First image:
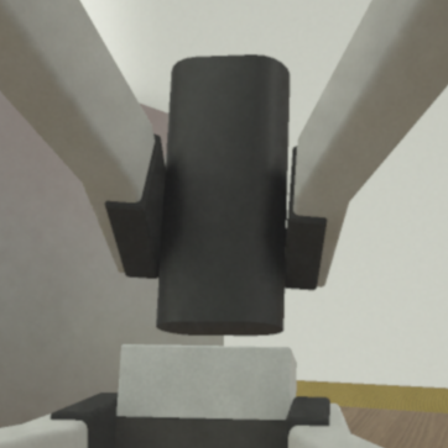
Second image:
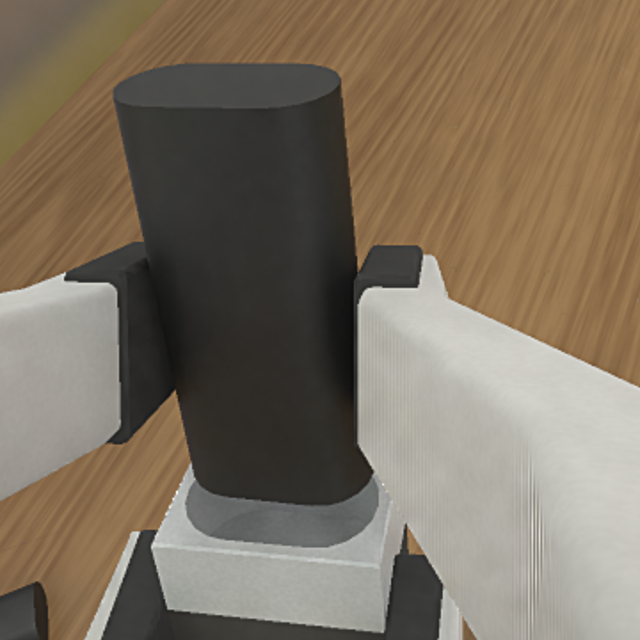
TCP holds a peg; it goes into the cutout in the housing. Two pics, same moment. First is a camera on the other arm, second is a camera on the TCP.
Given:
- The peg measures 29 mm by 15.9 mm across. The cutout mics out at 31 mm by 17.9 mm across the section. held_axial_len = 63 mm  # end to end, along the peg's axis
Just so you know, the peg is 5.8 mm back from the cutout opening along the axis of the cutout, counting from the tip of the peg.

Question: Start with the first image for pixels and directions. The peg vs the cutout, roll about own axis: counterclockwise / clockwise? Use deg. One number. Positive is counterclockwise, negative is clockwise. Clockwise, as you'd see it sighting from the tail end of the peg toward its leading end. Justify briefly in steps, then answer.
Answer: Across its leading end, its midline runs from [158, 328] to [283, 329]
Matched to the cutout, that would run from [157, 328] to [283, 329]
So it's rolled about 2° clockwise
Final answer: -2
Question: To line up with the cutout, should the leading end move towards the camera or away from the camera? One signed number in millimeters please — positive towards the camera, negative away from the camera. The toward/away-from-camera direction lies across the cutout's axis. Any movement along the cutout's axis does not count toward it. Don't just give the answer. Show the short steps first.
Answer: The first image: leading end at [220, 329], cutout at [215, 353]
The second image: leading end at [283, 462], cutout at [282, 496]
Let g be the gap along the axis, d the offset away from the first image's camera, and s the offset to the right in the first image
s ≈ 0.8 mm
In the first image it looks 5.5 mm out along the axis: 0.99 g - 0.14 d = 5.5
In the second image it looks 4.9 mm out along the axis: 0.69 g + 0.71 d - 0.14 s = 4.9
Solving: g = 5.8 mm, d = 1.5 mm
Final answer: 1.5
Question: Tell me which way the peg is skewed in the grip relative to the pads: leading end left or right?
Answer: right
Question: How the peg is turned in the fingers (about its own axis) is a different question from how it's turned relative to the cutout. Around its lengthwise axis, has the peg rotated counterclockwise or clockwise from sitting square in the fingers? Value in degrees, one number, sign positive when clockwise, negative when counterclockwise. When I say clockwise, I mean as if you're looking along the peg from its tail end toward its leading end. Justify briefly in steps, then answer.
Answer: Across its leading end, its midline runs from [158, 328] to [283, 329]
Square in the fingers, that would run from [156, 327] to [283, 331]
So it's rolled about 7° clockwise
Final answer: 7
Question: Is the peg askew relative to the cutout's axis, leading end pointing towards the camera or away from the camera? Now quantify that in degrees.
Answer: 1° towards
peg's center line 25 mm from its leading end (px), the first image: [224, 224]
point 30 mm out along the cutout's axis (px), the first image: [221, 224]
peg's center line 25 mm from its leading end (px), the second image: [263, 331]
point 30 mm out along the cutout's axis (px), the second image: [257, 345]
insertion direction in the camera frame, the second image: [0.06, 0.89, 0.46]
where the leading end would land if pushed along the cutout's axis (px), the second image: [287, 488]
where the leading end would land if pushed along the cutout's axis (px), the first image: [219, 354]
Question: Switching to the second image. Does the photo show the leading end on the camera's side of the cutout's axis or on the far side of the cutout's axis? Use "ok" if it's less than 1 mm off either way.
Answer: far side
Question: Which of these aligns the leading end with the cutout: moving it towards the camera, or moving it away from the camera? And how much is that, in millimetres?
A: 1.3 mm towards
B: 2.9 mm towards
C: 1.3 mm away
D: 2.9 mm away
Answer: A
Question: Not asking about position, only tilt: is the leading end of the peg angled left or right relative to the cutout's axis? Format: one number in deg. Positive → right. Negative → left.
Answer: 0
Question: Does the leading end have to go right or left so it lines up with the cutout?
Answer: left
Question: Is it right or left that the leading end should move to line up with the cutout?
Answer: left
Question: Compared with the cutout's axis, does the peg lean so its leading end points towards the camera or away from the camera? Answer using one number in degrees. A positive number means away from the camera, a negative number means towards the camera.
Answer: -1
